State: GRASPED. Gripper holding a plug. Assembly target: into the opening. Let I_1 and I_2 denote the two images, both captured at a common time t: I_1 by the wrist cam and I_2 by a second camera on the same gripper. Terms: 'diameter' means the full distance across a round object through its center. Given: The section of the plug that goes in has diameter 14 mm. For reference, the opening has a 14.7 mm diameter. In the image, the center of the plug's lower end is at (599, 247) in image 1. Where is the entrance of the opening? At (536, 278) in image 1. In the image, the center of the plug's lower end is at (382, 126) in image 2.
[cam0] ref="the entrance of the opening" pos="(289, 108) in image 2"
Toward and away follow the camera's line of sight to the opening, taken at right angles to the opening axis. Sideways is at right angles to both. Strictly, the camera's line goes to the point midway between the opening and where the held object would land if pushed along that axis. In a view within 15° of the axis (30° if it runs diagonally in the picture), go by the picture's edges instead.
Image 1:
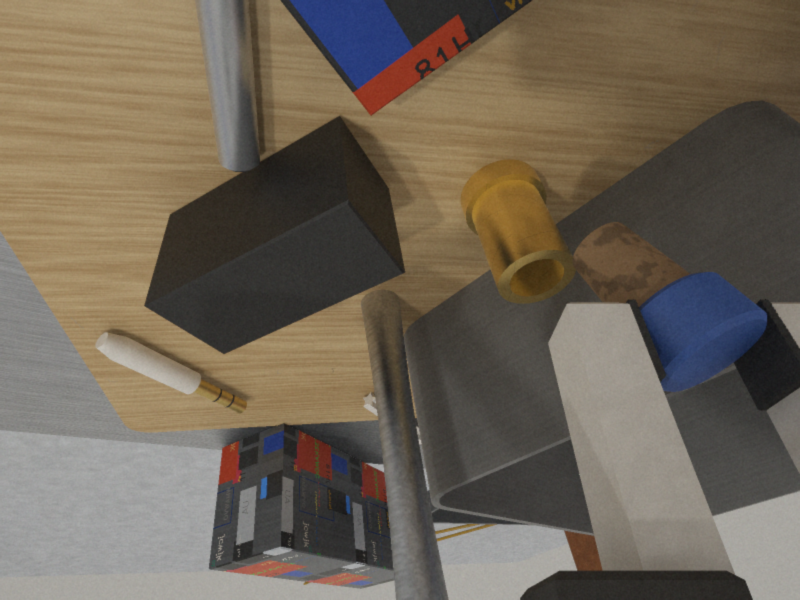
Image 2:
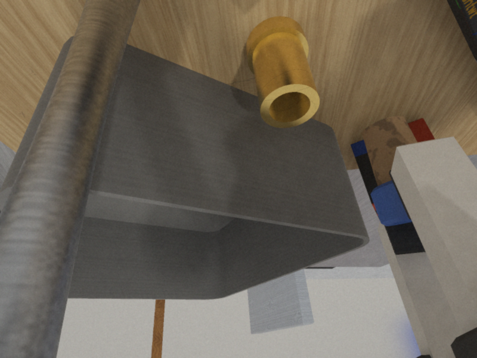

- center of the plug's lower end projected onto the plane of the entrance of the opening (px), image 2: (366, 91)
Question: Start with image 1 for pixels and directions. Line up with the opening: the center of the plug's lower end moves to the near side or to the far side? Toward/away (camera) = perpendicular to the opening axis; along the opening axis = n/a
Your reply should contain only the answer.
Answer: far side
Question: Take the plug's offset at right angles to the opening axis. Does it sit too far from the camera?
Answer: No.
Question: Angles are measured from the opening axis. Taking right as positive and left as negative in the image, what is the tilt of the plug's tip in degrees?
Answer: -13°
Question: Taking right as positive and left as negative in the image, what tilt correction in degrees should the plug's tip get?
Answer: 13°
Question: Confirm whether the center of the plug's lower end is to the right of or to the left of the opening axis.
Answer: right
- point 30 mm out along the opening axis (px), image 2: (306, 180)
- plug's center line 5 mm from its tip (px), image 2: (388, 141)
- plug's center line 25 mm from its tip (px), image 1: (695, 338)
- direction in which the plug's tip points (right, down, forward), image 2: [-0.18, -0.93, 0.33]
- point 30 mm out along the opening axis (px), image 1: (579, 376)
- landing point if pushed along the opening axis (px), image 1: (570, 198)
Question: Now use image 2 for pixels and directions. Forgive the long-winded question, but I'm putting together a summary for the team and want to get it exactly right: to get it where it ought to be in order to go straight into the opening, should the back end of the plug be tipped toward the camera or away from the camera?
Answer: Toward
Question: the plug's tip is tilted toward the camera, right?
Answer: yes
